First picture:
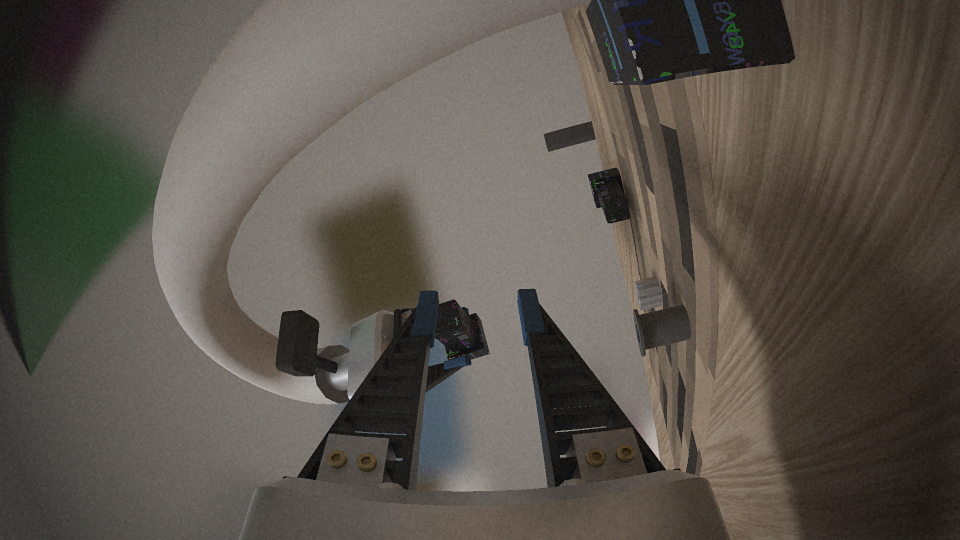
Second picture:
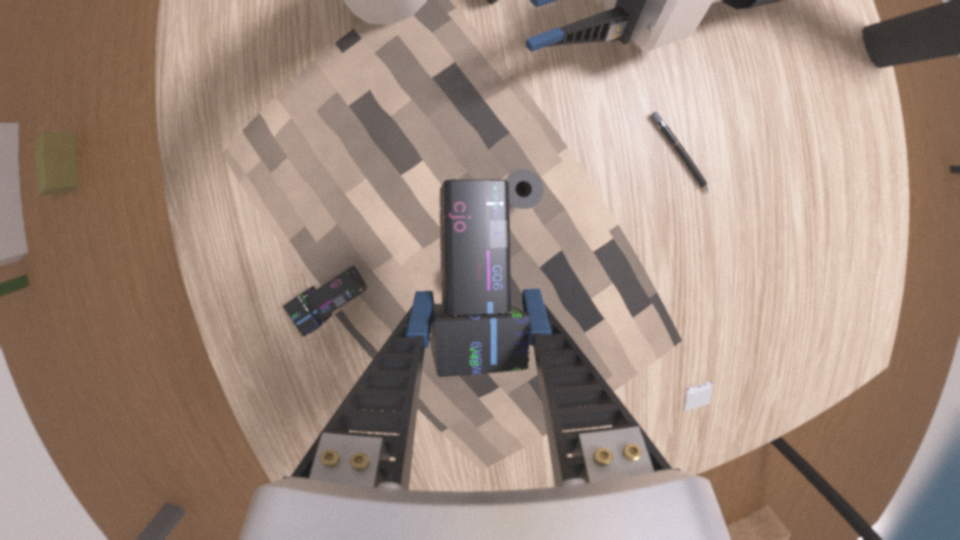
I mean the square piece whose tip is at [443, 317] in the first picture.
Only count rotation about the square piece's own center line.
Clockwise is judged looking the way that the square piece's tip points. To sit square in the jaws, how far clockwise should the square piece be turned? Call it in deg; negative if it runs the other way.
-11
